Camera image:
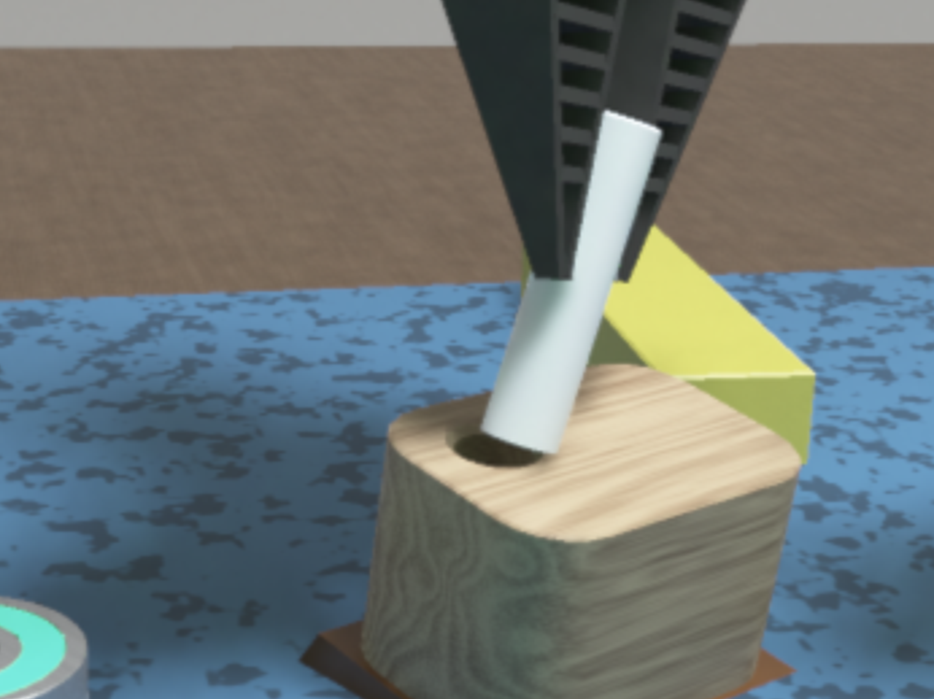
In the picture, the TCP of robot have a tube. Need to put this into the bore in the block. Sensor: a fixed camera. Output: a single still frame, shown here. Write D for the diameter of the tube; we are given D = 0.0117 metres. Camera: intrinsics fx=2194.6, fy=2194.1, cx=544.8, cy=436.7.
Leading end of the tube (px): [519, 440]
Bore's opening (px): [494, 445]
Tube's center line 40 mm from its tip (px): [604, 177]
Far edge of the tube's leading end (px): [517, 435]
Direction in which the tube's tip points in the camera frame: [-0.31, 0.95, 0.10]
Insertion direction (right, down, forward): [-0.14, 0.89, 0.44]
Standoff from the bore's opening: 0.2 cm
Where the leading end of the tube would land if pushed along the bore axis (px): [517, 454]
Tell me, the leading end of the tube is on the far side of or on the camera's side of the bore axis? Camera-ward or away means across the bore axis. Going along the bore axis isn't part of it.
Camera's side
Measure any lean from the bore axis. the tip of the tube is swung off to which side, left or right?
left
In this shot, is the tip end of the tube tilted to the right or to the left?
It's tilted to the left.
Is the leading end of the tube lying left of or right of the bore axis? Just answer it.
Right
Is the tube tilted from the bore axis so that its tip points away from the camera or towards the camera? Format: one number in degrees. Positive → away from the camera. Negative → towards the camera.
-20
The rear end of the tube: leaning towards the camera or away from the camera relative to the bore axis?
Away
